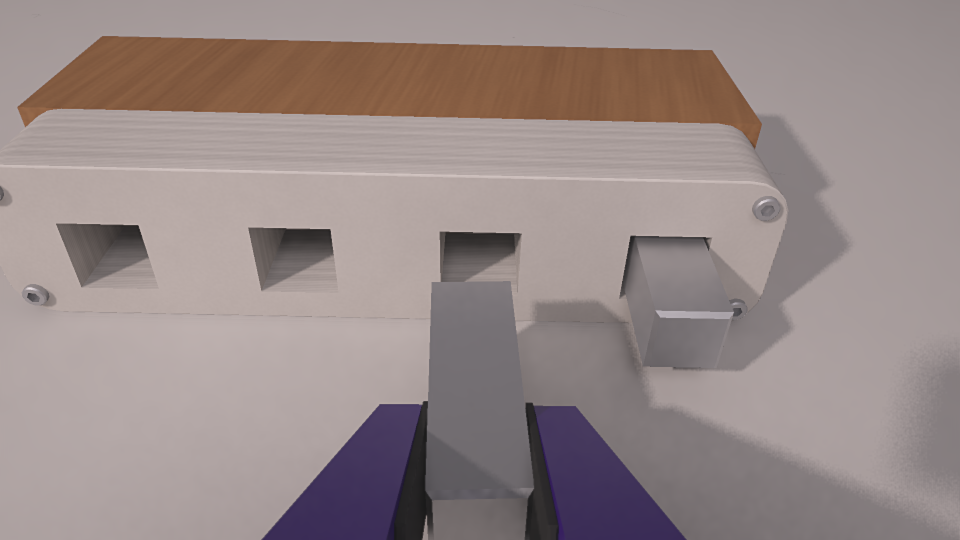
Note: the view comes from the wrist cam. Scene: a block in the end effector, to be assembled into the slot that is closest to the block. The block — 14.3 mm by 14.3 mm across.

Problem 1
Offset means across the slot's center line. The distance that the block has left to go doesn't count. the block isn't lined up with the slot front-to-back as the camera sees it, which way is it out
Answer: forward, toward the camera

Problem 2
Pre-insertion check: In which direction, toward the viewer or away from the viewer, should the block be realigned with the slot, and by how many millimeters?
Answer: Away from the viewer, 3.8 mm

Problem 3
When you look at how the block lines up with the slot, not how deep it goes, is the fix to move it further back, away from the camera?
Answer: Yes

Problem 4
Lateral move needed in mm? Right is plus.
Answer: 1.6 mm

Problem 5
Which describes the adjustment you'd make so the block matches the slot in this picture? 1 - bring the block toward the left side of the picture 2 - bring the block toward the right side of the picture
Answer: 2

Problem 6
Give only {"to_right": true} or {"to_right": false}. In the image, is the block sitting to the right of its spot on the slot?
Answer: {"to_right": false}

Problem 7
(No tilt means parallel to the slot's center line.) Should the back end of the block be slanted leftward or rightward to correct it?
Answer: It should be slanted leftward.

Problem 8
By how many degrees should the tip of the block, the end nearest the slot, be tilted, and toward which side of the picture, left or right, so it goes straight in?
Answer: 2° to the right
